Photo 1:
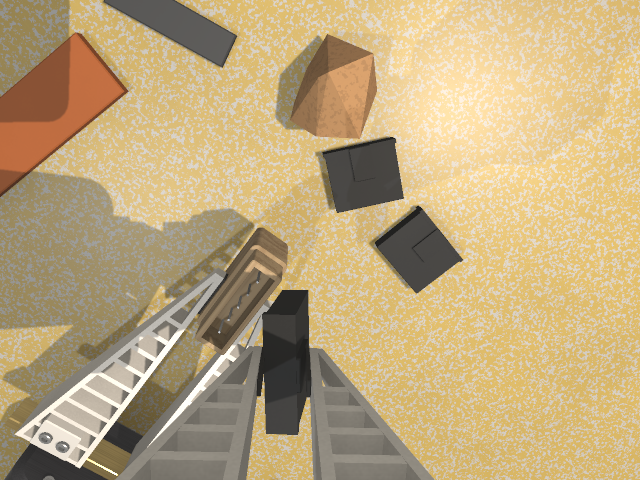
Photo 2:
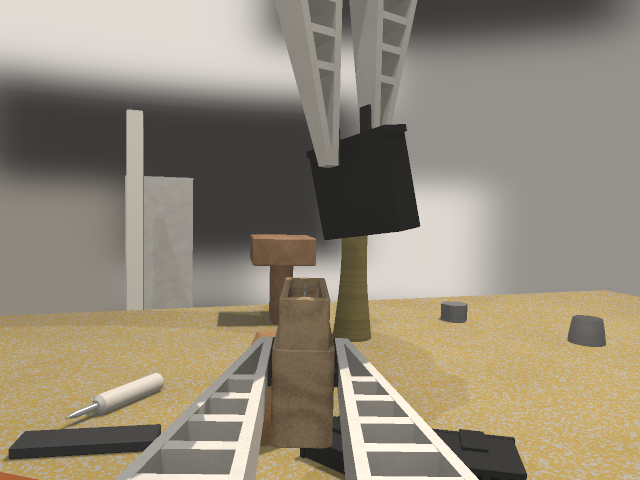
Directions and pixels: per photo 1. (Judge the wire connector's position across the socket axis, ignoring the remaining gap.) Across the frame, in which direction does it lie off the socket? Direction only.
right

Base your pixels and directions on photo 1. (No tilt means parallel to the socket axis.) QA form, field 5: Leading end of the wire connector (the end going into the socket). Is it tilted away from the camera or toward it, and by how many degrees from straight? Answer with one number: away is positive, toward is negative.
6.6°

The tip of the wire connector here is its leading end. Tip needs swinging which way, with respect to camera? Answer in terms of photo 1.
Toward the camera.

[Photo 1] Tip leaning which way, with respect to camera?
Away from the camera.

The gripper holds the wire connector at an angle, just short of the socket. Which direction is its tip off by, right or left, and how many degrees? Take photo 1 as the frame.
Right, 9.6 degrees

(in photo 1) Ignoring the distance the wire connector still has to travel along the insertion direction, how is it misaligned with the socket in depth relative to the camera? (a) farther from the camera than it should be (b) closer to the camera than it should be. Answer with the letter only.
a

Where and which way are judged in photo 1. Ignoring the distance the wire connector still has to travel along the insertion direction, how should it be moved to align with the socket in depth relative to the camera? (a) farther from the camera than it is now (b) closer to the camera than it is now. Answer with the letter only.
b

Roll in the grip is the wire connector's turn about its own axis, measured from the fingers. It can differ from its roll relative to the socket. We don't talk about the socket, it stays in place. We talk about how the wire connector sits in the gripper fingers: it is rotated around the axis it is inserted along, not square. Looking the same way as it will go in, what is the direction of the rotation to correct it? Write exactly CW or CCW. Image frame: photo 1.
CW

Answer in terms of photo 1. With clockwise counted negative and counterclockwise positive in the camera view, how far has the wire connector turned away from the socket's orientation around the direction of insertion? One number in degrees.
+38.0°

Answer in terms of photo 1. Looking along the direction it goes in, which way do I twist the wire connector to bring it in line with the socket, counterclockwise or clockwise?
Twist it 38.0° clockwise.
